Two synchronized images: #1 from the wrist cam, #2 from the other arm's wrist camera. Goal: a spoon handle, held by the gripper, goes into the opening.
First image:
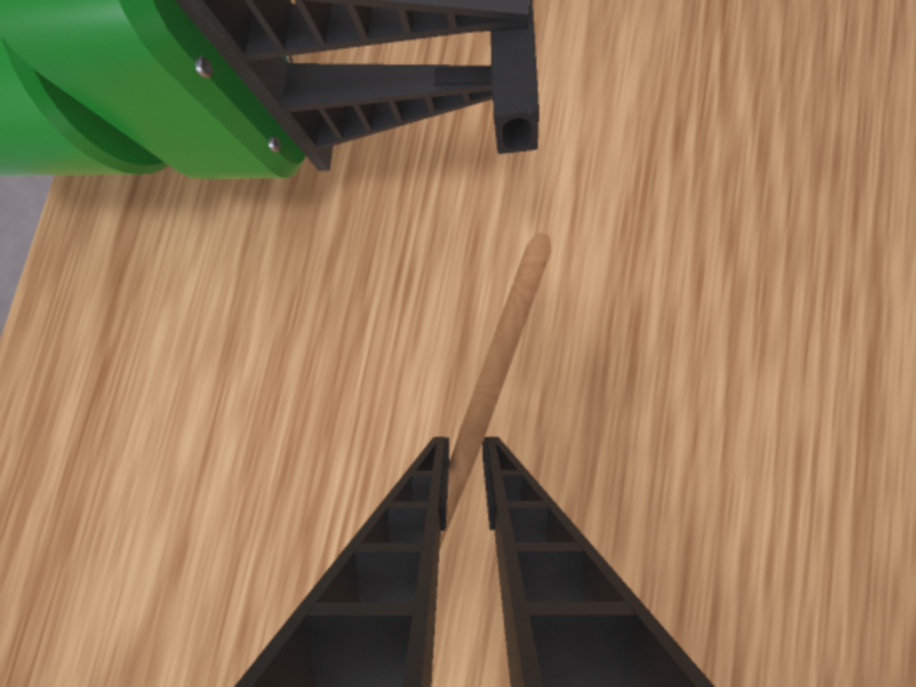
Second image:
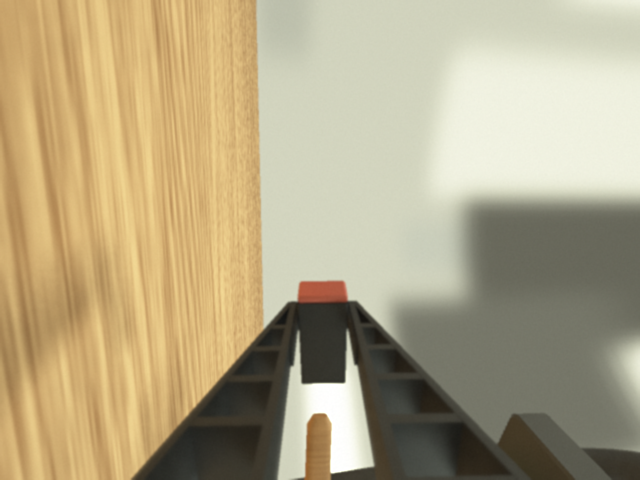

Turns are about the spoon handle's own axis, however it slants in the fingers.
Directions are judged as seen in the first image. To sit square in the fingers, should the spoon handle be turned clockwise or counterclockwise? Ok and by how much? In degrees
Clockwise, 2°
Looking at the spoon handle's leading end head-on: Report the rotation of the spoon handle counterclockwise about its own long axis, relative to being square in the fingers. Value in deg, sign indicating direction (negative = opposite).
-2
